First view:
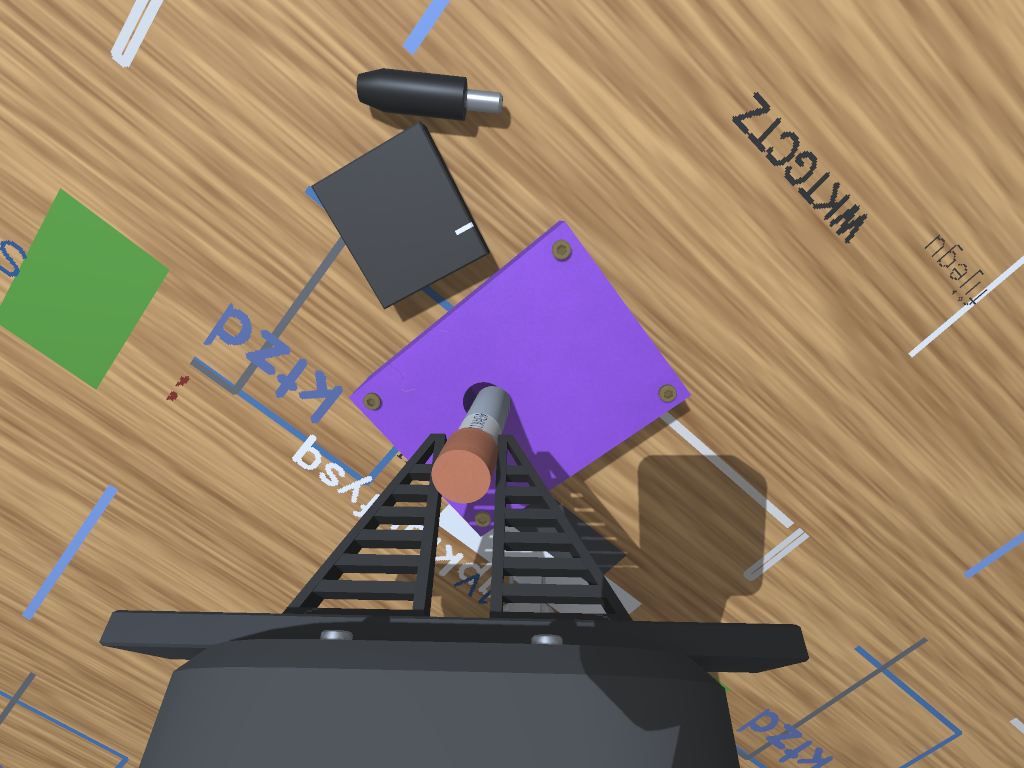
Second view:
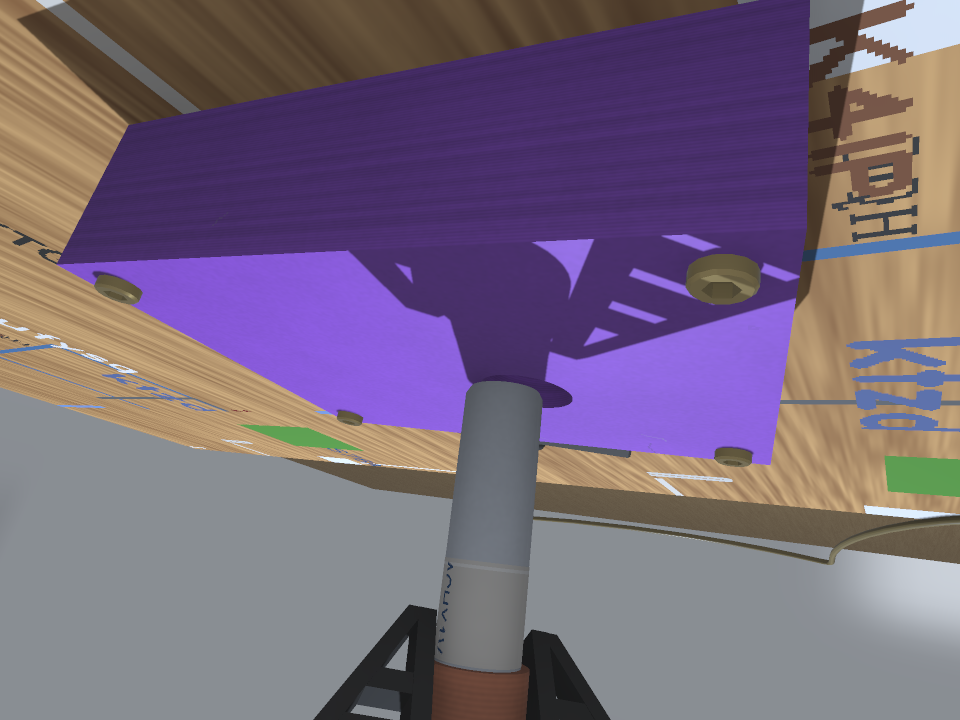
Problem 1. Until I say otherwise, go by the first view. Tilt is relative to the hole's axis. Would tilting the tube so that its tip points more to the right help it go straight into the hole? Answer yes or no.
no
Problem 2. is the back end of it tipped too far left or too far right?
left
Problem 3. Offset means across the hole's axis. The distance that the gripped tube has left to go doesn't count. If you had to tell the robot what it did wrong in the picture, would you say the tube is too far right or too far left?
I'd say it's too far right.
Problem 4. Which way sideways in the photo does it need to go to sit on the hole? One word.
left
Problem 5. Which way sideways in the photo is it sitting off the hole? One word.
right
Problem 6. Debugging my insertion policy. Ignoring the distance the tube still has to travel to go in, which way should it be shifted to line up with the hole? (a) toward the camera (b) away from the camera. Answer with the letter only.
b
